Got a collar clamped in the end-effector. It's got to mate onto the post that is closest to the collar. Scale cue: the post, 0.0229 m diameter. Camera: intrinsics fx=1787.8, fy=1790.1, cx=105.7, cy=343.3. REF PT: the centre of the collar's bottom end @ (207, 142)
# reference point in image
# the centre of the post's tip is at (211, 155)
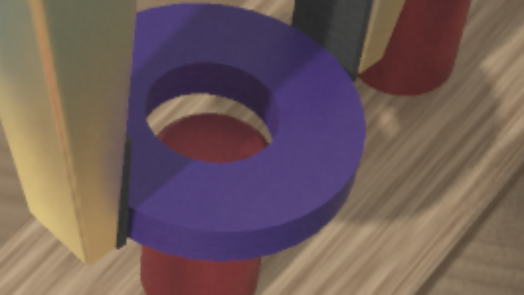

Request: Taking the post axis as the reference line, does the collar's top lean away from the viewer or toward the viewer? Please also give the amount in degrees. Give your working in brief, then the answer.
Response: If it were straight, the collar would be seen about 40° from end-on
It's seen about 43° from end-on
Its top leans 43 - 40 = 3° away from the viewer, so its lower end points toward the viewer
Answer: away, 3 degrees
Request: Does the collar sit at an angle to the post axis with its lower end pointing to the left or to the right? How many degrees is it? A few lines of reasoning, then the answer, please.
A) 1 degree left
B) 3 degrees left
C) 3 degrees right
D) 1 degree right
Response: Lower end at (207, 142)
10 mm back along its center line: (213, 103)
If it were straight, that would be at (210, 105)
The difference has a component of 2.8 px to the right
At about 5.85 px/mm, that's 2.8 / 5.85 = 0.5 mm
Its top leans asin(0.5 / 10) = 3° that way, so its lower end points to the left
Answer: B
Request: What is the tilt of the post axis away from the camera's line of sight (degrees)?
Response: 39 degrees
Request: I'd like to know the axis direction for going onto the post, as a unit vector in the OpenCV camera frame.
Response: [-0.02, 0.54, 0.84]
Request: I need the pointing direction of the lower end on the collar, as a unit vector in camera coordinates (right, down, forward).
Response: [-0.07, 0.58, 0.81]
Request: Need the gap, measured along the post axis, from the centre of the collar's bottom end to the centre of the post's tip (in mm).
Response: 2.1 mm
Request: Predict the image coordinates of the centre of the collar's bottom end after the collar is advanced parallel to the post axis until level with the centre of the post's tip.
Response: (206, 150)
